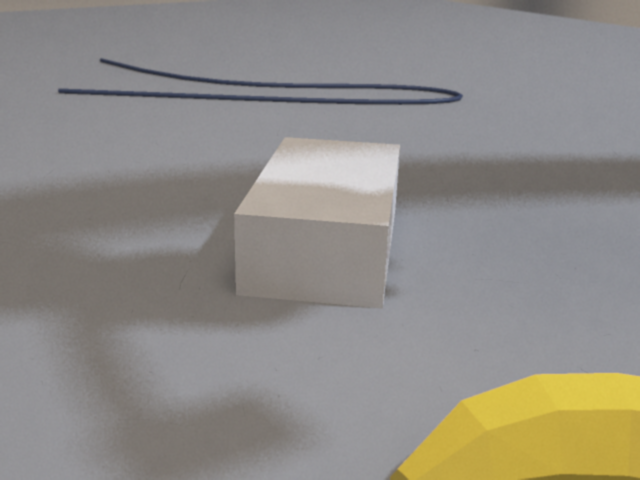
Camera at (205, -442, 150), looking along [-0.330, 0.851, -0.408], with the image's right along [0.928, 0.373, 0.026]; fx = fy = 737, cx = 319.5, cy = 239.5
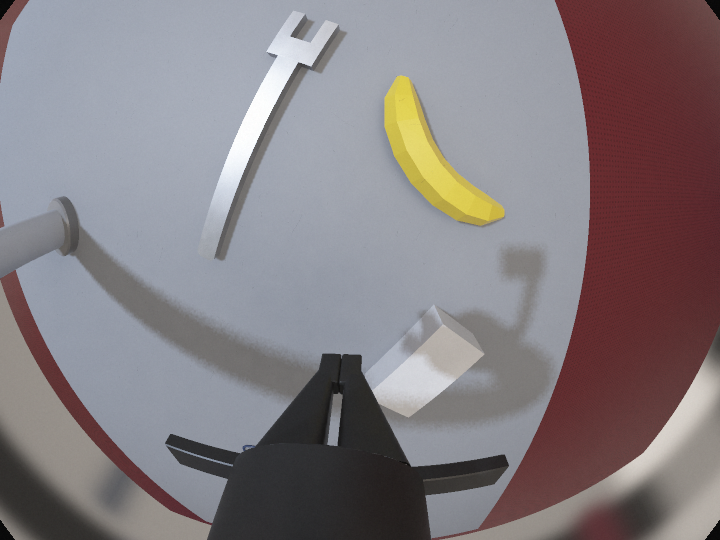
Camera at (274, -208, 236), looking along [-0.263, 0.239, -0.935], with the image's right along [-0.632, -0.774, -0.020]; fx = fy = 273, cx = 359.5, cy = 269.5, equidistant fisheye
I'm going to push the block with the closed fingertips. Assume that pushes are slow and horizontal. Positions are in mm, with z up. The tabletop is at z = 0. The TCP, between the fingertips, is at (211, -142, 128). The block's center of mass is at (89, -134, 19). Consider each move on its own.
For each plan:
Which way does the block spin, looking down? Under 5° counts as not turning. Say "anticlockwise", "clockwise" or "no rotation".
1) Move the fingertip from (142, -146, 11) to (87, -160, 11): clockwise
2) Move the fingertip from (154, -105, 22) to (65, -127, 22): anticlockwise
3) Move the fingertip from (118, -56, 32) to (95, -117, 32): anticlockwise
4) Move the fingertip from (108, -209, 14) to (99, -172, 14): no rotation
